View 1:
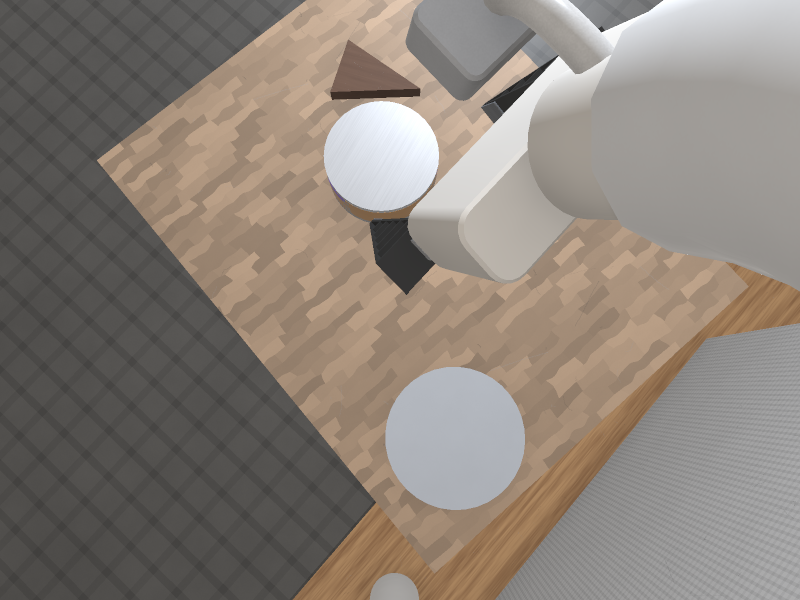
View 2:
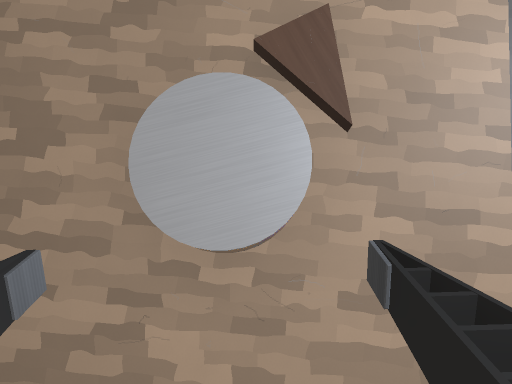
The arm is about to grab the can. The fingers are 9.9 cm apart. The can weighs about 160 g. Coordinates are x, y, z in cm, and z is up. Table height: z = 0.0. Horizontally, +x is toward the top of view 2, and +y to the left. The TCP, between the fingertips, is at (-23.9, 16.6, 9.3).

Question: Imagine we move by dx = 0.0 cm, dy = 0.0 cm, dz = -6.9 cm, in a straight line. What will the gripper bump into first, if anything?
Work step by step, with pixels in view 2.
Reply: Path of the gripper's tip: (206, 265) to (222, 265)
Height above the table: 9.3 cm to 2.4 cm
Nothing is in the way.
Answer: Nothing
